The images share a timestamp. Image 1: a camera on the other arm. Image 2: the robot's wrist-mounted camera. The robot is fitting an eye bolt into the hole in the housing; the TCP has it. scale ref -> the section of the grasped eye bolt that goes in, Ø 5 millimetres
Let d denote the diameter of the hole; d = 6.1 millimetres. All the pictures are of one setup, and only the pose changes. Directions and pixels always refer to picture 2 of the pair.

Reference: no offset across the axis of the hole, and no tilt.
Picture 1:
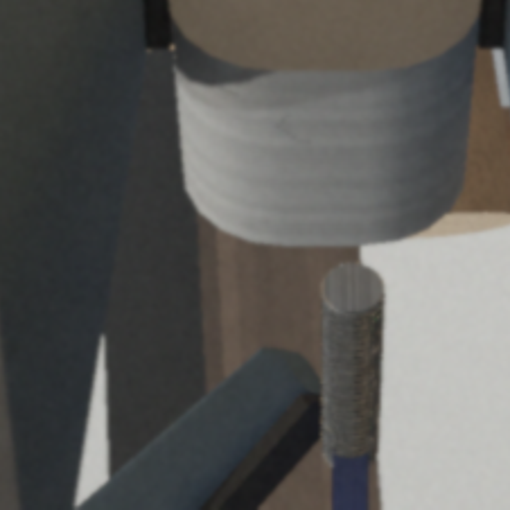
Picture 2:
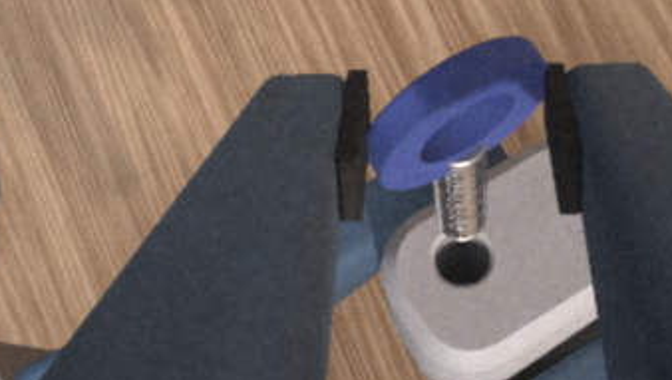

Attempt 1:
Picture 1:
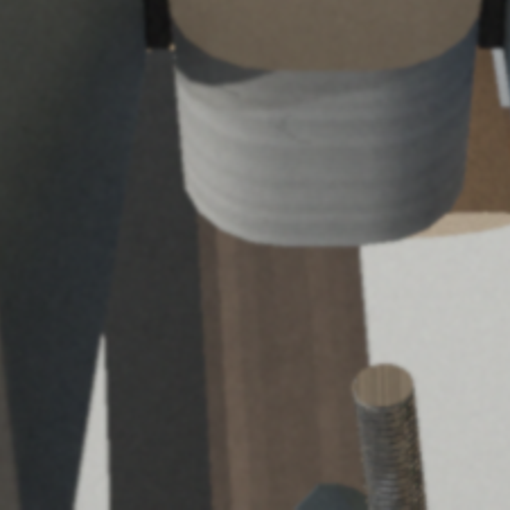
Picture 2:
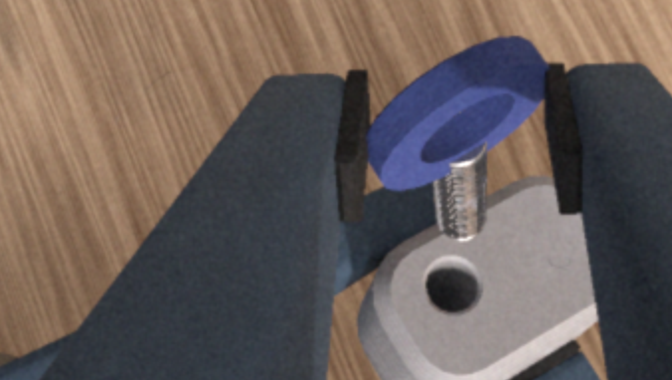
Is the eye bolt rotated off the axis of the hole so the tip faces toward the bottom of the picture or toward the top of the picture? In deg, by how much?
0 deg
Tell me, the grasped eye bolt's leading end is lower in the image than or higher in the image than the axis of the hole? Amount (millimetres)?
Higher, 0.7 mm
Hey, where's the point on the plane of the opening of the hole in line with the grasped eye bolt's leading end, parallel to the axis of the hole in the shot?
[423, 278]
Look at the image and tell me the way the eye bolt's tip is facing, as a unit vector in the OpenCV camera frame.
[0.02, 0.35, 0.94]

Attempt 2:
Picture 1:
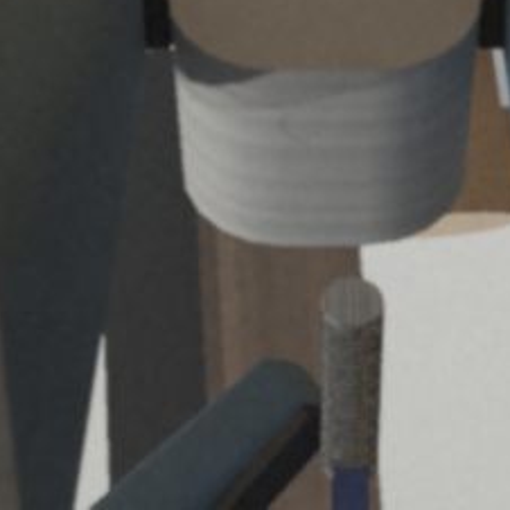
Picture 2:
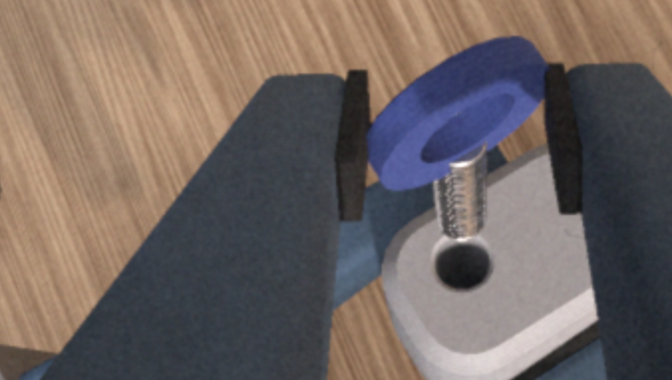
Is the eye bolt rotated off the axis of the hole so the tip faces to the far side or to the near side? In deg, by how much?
0 deg
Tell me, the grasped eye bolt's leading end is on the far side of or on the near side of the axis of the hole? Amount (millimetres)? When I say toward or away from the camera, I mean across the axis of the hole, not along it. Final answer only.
0.0 mm
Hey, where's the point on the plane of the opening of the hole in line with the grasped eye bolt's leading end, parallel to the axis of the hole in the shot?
[462, 261]
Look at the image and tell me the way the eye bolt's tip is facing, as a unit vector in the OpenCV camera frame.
[0.02, 0.35, 0.94]

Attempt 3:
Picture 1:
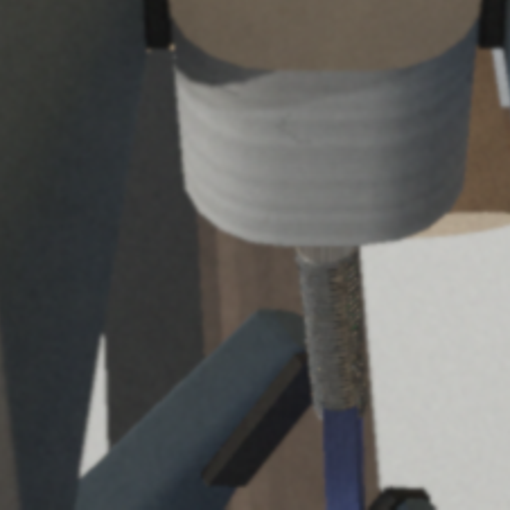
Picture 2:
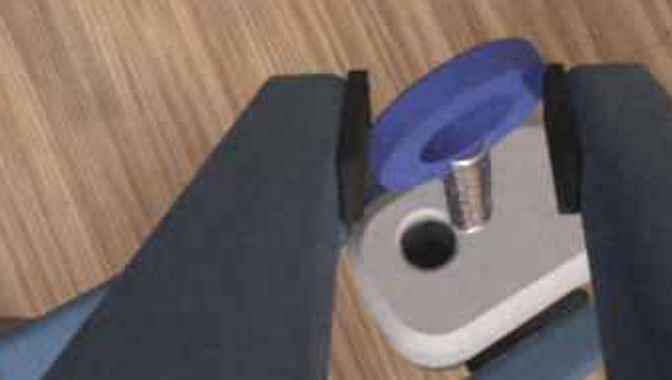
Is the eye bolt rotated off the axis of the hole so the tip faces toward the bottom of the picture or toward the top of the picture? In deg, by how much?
Down, 3 deg
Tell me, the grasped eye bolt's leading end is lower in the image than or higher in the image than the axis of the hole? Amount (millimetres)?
Higher, 0.4 mm
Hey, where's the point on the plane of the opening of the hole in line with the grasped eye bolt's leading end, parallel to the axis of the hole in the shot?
[468, 236]
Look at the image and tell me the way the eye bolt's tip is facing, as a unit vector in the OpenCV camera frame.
[0.05, 0.32, 0.95]

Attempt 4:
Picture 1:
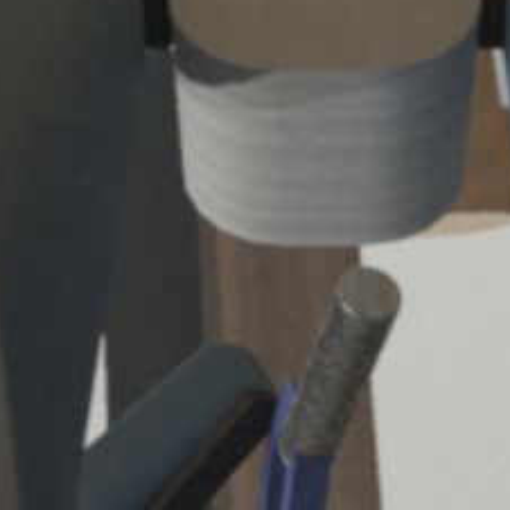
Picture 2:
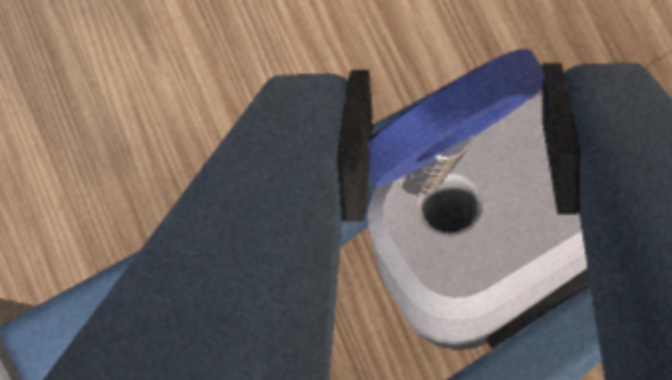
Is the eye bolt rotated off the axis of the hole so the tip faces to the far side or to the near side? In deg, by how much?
Far side, 11 deg
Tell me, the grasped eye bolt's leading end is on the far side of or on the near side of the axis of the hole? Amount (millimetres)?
Near side, 0.1 mm
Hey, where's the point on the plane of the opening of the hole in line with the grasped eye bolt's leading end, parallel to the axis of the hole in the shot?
[423, 207]
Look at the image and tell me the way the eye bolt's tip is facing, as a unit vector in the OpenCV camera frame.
[-0.12, 0.18, 0.98]

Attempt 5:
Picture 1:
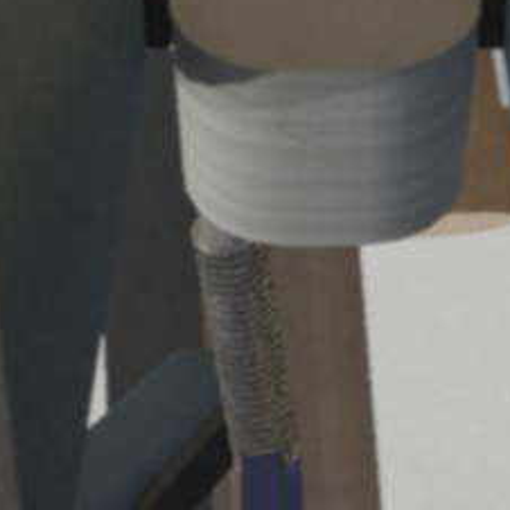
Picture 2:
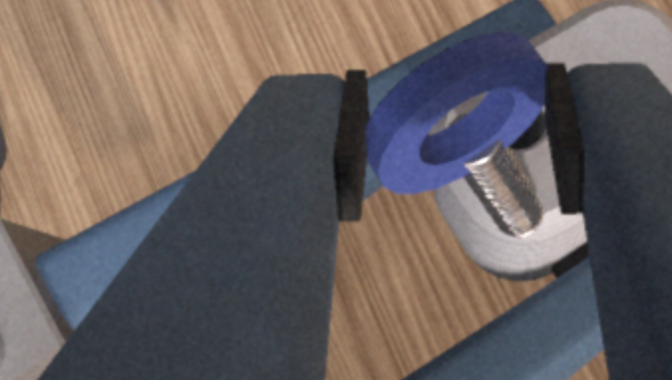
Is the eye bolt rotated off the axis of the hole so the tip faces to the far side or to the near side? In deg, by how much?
Far side, 2 deg
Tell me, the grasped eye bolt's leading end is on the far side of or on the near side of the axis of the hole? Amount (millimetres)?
Near side, 10.2 mm
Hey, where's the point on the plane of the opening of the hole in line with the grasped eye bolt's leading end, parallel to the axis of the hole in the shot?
[518, 216]
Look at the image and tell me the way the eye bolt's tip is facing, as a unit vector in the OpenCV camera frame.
[0.23, 0.34, 0.91]
